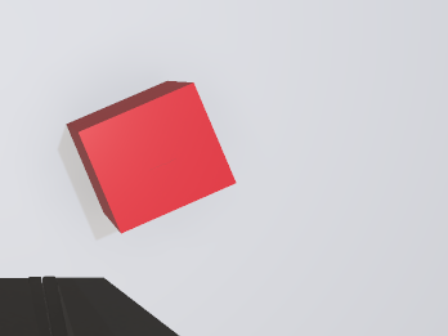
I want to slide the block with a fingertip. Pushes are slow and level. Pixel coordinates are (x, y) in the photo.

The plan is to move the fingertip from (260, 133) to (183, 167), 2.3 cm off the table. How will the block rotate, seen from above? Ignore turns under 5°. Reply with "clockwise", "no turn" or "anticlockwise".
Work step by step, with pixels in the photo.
In the photo, it goes mostly left.
The center of mass is at (145, 151).
The push's line passes below the center of mass.
Pushing left, below the center of mass, turns it clockwise.
Answer: clockwise
